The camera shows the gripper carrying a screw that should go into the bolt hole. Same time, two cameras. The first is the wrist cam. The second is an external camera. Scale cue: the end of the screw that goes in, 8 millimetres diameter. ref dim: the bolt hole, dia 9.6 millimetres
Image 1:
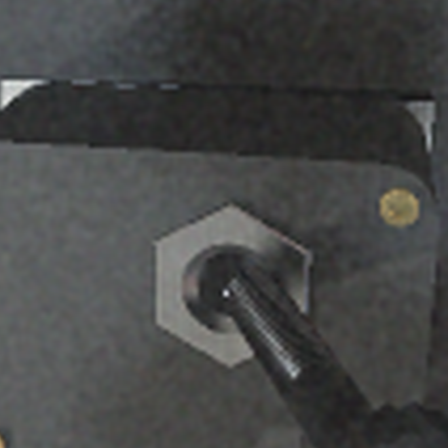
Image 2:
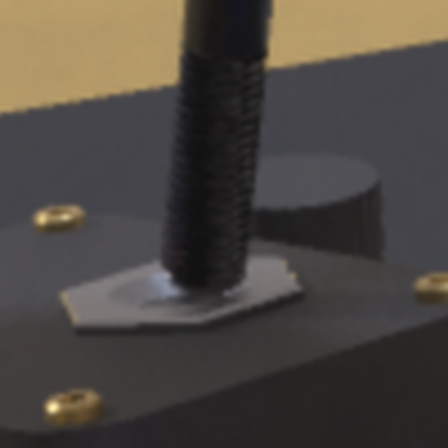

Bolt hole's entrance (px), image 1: (230, 290)
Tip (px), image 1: (250, 291)
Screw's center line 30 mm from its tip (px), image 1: (335, 414)
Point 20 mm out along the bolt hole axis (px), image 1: (210, 359)
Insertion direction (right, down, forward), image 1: [0.00, -0.33, 0.95]
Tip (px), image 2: (202, 272)
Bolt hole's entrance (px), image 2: (179, 287)
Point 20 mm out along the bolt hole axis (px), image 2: (149, 76)
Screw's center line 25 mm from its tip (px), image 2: (225, 41)
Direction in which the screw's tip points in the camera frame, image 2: [0.01, 0.83, 0.56]
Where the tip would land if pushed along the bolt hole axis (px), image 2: (205, 289)
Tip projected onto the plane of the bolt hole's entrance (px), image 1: (252, 286)
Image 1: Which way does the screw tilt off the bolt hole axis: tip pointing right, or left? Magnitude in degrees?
Left, 24°
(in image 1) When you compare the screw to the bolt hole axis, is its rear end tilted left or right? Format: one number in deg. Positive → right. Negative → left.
24
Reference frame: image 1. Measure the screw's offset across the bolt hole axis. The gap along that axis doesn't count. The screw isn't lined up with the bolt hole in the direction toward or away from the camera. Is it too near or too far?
Too near
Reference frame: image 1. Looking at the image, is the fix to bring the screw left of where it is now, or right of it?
The fix is to bring it left.
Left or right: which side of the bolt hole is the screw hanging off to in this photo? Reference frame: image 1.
right
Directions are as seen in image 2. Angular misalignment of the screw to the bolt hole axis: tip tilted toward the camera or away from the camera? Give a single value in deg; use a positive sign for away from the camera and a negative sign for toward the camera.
21
